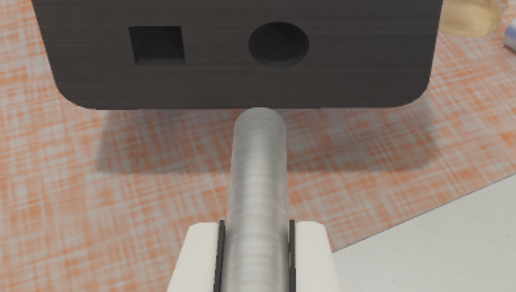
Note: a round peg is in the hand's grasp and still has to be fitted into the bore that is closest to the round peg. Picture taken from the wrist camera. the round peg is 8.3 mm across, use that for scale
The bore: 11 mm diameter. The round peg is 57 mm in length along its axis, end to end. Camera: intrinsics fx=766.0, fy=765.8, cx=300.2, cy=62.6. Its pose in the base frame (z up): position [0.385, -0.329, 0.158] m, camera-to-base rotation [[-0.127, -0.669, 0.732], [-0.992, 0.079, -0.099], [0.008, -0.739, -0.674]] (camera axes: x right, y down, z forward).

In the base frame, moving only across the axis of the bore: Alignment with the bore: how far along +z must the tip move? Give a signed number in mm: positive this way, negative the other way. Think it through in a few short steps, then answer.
Move right ≈ 2.9 mm, along [-0.11, -0.99, -0.03]
Move to the far side ≈ -0.2 mm, along [0.00, 0.03, -1.00]
z: 2.9 × -0.03 + -0.2 × -1.0 = 0.1 mm
Answer: 0.1
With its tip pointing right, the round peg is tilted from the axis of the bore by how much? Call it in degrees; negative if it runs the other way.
0
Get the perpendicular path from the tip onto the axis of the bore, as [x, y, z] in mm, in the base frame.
[-0.3, -2.9, 0.1]
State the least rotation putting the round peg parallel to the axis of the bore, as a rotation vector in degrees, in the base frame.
[-2, -15, -1]
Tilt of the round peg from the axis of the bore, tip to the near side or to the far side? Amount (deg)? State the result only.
15 degrees to the far side
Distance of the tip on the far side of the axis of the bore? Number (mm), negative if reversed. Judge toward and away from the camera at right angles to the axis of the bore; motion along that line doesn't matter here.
0.2
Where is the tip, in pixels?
[259, 129]
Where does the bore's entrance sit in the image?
[278, 45]
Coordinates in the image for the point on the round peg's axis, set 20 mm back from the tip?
[257, 208]
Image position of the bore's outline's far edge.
[278, 68]
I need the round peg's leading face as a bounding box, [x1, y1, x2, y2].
[234, 107, 285, 150]
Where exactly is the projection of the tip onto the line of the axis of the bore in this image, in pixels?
[278, 128]
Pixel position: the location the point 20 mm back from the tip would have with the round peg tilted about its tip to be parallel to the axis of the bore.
[256, 234]
